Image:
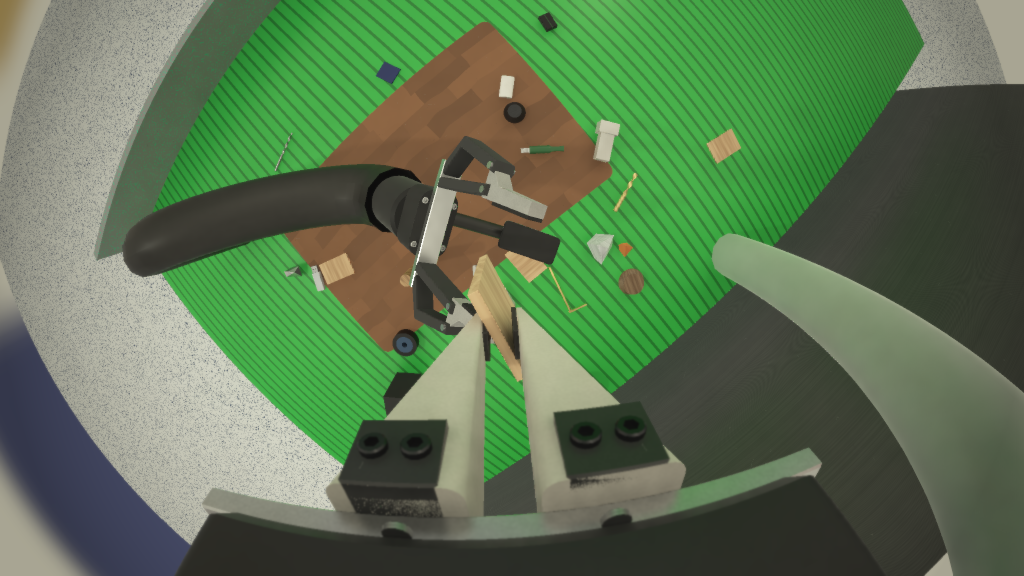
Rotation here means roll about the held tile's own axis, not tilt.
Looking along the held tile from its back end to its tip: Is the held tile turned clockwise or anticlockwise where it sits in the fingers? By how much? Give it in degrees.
Anticlockwise, 23.1 degrees
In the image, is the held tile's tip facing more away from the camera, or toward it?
Away
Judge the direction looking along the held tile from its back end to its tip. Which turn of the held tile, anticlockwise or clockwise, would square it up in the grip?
Clockwise
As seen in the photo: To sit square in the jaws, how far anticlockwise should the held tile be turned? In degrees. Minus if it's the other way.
-23.1
